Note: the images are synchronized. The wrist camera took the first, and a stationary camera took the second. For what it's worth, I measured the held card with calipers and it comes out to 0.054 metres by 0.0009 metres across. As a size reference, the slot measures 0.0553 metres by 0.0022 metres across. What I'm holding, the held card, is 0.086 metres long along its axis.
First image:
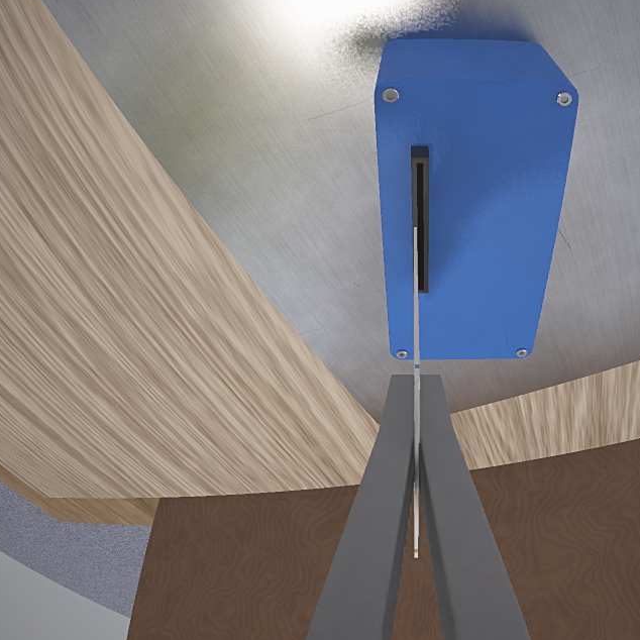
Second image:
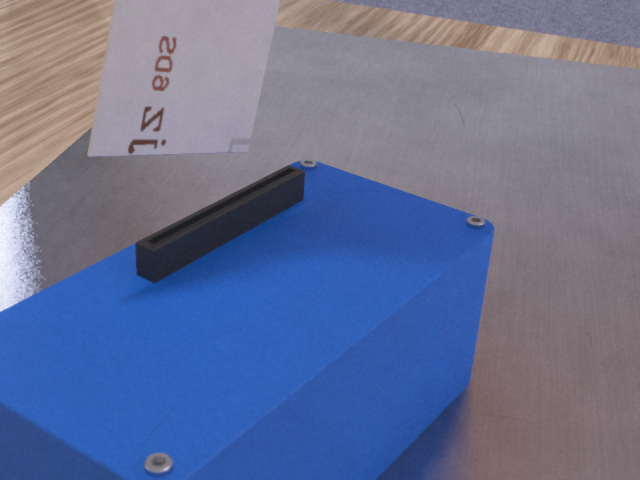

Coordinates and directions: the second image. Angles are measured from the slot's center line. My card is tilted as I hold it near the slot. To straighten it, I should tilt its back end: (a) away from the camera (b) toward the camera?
b
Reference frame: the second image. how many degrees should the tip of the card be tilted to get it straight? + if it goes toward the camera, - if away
-12°
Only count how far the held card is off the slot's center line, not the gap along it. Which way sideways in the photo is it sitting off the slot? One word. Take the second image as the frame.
left
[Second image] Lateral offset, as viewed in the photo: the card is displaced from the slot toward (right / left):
Left
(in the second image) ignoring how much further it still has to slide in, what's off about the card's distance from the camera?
it's too close
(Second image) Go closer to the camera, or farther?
Farther.
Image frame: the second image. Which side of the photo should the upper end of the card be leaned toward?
The left.
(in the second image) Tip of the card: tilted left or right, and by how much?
Left by 11°
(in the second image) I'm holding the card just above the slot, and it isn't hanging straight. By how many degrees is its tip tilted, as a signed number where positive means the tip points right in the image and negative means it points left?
-11°
